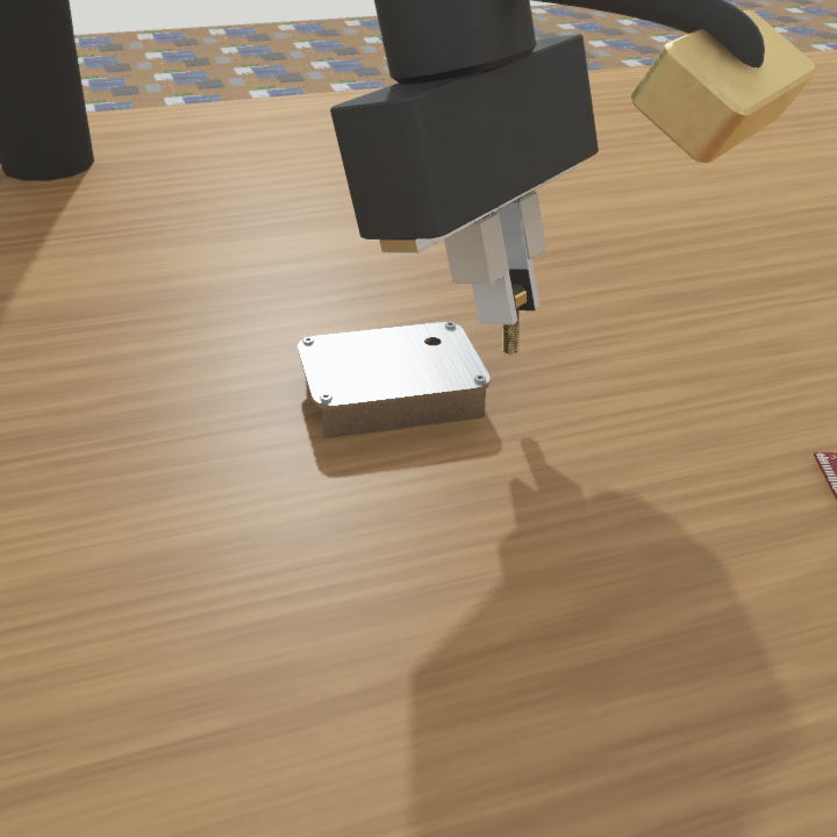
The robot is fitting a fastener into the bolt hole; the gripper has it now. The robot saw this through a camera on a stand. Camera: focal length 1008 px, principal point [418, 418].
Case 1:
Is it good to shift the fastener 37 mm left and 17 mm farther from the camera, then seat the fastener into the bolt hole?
No. Tilt the fastener's back end 3.6° right, pivoting on its tip. Then make that move, and guide it straight in.
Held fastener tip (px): [510, 351]
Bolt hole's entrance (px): [432, 341]
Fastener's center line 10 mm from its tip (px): [510, 332]
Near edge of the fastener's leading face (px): [510, 355]
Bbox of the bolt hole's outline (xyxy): [424, 337, 441, 345]
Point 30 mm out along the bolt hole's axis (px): [434, 285]
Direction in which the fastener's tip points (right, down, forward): [0.05, 0.81, 0.58]
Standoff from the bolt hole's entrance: 7 mm
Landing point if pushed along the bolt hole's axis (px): [509, 363]
